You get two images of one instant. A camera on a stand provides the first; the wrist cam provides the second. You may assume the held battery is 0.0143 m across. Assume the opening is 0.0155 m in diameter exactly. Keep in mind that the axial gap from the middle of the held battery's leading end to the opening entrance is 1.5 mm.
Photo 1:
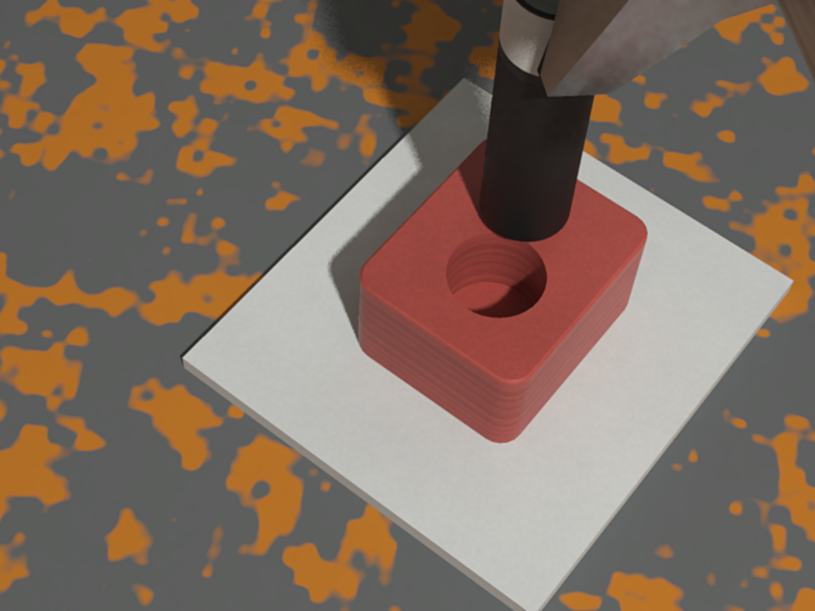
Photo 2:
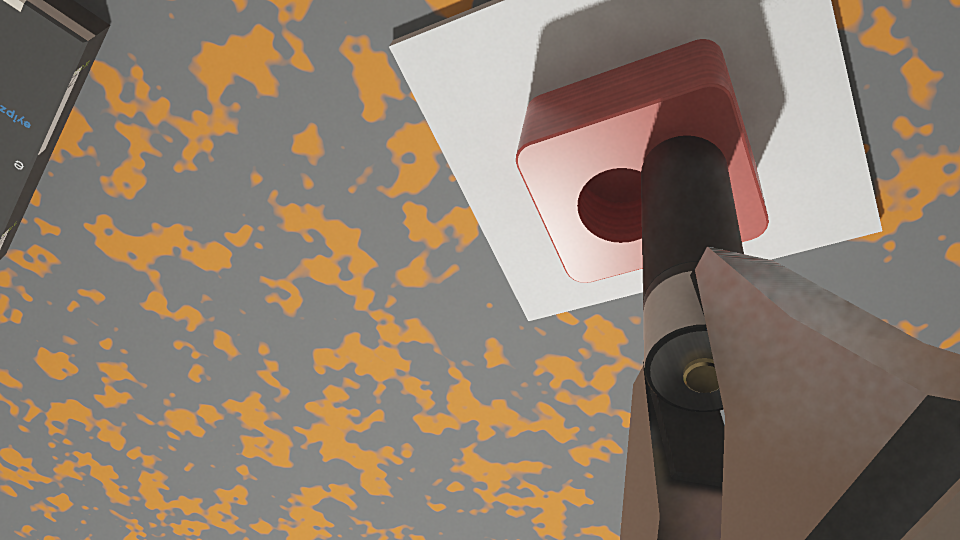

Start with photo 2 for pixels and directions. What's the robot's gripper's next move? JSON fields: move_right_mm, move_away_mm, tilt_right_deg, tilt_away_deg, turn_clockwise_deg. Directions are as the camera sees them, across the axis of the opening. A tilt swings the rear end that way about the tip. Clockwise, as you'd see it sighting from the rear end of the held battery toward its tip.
{"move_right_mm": -10.8, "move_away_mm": 6.9, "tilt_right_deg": 0, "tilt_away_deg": 0, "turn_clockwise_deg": 0}
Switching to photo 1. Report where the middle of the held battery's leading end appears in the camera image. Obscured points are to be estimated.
[524, 205]
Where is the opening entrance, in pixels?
[496, 274]
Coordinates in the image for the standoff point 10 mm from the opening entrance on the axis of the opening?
[502, 237]
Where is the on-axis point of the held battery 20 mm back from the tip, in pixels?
[538, 125]
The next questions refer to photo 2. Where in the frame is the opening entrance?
[621, 206]
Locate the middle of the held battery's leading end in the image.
[683, 172]
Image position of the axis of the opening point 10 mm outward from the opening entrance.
[620, 237]
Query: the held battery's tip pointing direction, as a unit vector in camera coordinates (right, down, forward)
[0.14, -0.58, 0.80]
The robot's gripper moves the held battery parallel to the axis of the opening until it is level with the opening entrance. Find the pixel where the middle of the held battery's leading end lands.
[683, 168]
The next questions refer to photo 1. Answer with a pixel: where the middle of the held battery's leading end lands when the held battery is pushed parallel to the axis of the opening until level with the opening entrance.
[523, 211]
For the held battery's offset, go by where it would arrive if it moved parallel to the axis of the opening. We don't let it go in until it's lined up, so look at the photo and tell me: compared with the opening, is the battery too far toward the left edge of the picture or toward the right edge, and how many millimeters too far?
Toward the right edge, 2.6 mm
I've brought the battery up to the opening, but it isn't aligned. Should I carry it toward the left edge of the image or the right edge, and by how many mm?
The left edge, 2.6 mm
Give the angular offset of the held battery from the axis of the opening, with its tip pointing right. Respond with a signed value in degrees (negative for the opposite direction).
0
